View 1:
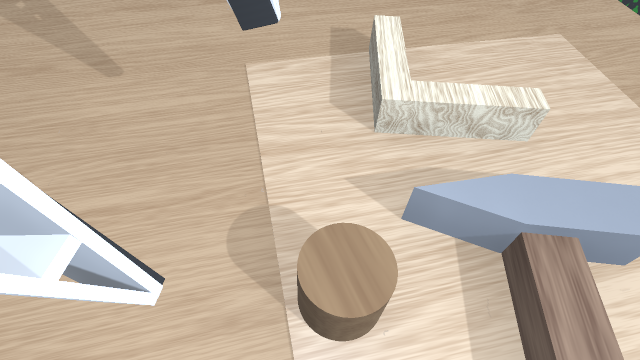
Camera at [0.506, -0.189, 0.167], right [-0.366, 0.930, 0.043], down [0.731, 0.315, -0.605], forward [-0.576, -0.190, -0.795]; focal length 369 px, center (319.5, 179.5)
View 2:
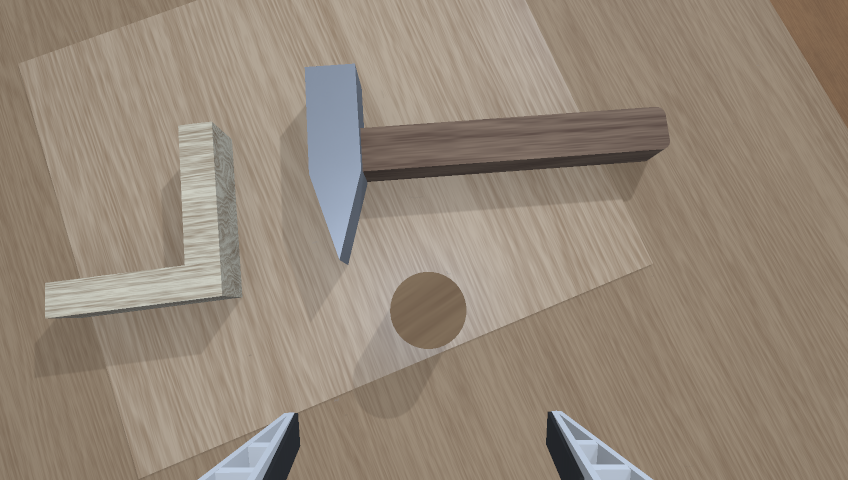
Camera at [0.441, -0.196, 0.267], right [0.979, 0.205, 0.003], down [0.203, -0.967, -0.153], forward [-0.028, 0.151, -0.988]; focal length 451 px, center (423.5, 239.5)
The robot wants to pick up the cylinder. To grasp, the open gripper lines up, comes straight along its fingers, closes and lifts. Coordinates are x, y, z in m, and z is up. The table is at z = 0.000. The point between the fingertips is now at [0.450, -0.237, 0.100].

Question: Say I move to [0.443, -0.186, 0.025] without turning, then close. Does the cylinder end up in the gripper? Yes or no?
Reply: Yes

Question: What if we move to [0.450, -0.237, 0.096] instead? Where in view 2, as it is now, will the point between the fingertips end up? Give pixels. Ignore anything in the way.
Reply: [423, 425]

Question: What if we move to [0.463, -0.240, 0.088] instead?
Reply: [455, 437]

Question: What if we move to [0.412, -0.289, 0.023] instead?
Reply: [328, 478]

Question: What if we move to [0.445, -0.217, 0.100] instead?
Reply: [421, 369]

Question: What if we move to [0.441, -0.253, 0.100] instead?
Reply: [389, 470]
